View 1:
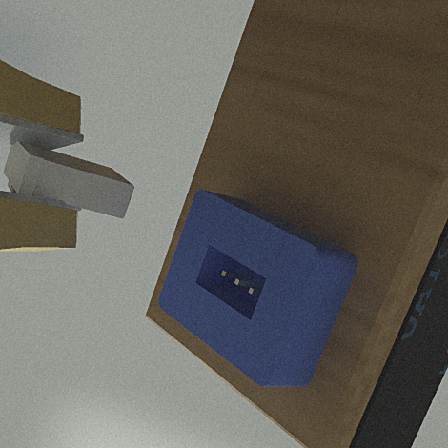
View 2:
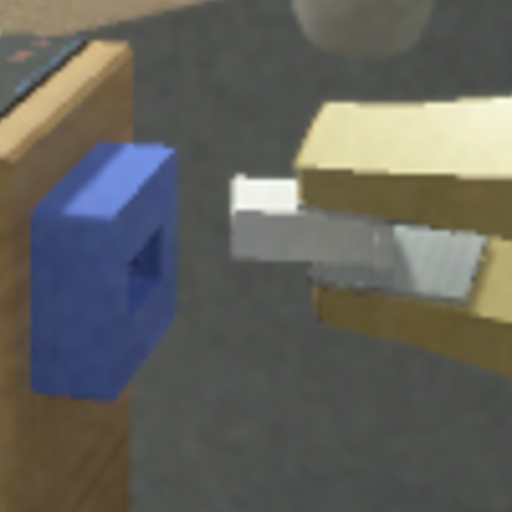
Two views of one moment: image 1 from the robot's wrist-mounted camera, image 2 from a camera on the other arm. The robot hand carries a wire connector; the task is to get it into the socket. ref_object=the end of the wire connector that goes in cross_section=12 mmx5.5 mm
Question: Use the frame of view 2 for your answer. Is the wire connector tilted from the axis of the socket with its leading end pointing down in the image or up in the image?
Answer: Down

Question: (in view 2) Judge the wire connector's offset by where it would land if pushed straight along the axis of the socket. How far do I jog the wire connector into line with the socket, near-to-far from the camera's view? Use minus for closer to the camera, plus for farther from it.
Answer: -28 mm

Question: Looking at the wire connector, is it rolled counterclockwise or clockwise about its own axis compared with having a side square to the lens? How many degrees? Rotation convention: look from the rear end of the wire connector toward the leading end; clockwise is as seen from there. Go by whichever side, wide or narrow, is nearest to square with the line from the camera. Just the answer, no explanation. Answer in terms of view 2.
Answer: Counterclockwise, 18 deg

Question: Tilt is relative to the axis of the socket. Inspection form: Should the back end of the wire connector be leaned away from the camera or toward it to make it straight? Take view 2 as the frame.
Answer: The back end should be leaned 12° toward the camera.

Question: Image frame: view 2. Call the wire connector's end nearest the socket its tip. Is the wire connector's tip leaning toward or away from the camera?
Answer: It's leaning toward the camera.

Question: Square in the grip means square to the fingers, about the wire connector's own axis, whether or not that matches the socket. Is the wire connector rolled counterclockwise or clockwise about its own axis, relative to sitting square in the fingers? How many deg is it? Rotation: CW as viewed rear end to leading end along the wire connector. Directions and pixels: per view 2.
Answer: Clockwise, 24 deg

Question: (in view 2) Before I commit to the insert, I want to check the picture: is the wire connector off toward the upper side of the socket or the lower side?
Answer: It's off toward the upper side in the picture.
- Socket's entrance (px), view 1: [229, 280]
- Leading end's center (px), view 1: [118, 192]
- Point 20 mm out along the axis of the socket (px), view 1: [106, 263]
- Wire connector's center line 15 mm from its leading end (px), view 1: [29, 167]
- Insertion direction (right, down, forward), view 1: [0.76, 0.12, 0.64]
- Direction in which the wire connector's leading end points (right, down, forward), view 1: [0.86, 0.21, 0.46]
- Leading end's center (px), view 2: [231, 217]
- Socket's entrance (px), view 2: [145, 271]
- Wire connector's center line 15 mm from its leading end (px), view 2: [370, 222]
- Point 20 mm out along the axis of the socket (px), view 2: [346, 292]
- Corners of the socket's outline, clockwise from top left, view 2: [161, 224], [160, 279], [128, 320], [129, 263]
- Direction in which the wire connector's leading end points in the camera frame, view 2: [-0.99, -0.03, 0.13]
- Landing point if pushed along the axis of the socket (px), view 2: [212, 215]
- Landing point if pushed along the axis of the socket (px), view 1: [129, 195]
